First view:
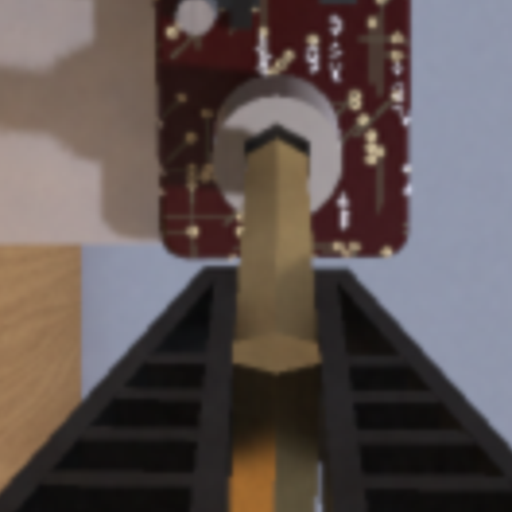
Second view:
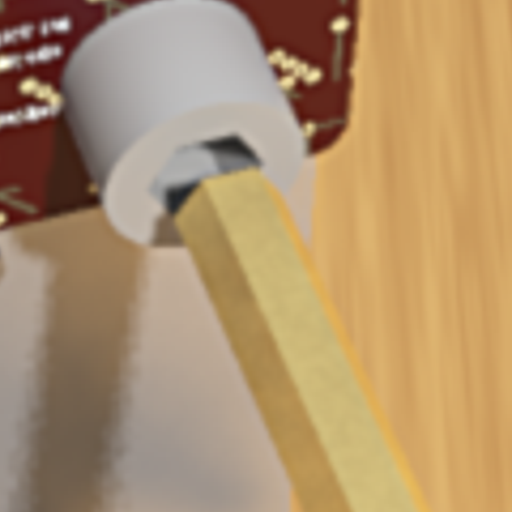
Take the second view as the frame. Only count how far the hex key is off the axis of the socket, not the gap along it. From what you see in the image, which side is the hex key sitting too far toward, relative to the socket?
The right
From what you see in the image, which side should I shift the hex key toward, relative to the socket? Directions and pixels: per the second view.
The left
